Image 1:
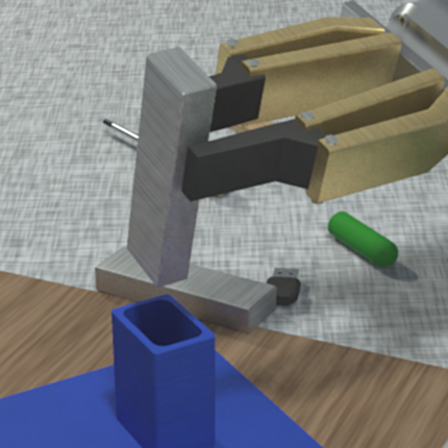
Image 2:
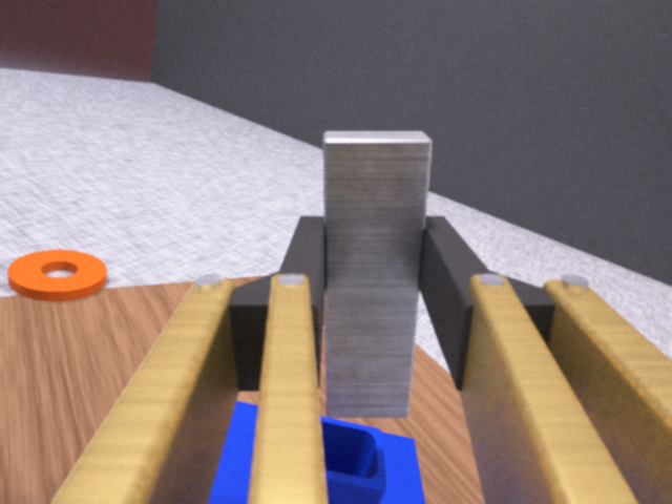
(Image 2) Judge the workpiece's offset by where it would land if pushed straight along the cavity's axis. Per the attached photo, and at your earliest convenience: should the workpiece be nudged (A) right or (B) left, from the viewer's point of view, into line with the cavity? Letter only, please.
B
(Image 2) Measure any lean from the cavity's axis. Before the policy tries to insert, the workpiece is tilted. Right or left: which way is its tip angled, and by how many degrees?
Right, 14 degrees
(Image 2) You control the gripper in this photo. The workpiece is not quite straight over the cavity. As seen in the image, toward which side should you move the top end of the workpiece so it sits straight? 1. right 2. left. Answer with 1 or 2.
1
